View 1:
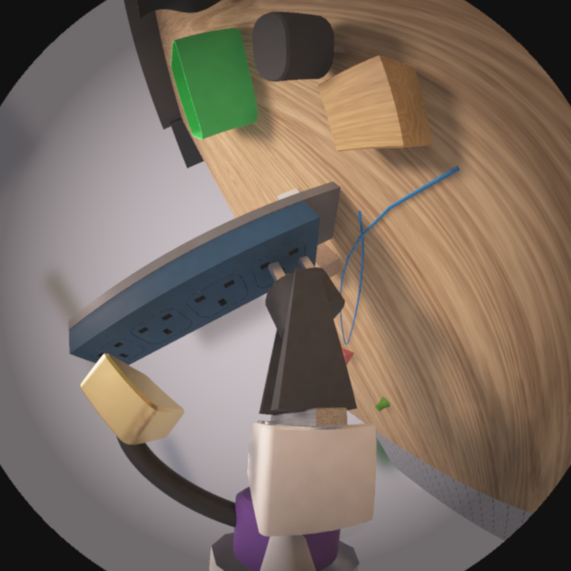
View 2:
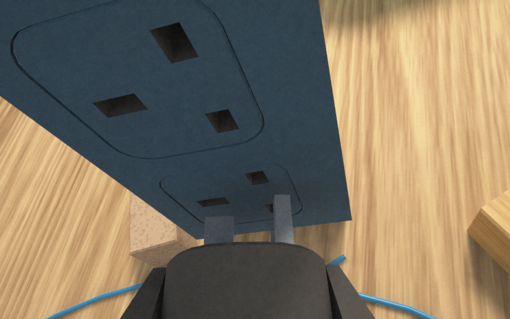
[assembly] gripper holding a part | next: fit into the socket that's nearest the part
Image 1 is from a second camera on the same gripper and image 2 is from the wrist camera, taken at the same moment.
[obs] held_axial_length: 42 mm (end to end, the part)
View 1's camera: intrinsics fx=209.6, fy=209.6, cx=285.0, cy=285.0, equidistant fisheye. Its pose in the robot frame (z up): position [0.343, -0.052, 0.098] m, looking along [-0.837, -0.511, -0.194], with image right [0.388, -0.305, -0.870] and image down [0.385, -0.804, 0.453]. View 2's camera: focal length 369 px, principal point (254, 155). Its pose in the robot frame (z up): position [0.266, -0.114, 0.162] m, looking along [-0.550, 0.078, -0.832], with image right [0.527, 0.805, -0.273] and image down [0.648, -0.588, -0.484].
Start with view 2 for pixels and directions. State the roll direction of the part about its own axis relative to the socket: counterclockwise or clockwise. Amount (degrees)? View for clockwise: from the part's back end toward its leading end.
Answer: 17 degrees clockwise
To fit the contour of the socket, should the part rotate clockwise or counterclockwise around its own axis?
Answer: Counterclockwise
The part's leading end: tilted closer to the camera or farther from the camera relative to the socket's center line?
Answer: Farther
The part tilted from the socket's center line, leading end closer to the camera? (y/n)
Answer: No
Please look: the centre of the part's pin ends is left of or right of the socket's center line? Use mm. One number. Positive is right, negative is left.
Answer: 3
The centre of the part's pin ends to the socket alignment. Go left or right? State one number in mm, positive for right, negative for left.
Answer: -3
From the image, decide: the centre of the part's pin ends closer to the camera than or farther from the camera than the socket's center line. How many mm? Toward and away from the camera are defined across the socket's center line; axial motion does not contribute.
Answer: 1 mm closer
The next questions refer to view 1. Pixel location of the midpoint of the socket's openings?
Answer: (280, 266)
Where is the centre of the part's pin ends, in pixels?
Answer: (285, 270)
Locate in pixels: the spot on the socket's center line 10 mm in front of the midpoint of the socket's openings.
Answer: (287, 276)
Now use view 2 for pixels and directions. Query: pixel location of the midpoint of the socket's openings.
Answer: (236, 198)
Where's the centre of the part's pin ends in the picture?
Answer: (245, 217)
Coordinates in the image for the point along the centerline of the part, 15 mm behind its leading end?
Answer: (246, 269)
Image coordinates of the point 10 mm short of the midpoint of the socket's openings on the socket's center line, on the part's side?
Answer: (236, 230)
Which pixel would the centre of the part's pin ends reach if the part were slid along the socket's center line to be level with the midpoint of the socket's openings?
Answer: (245, 197)
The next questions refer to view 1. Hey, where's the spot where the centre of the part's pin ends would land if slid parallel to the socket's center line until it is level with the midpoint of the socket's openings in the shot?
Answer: (280, 264)
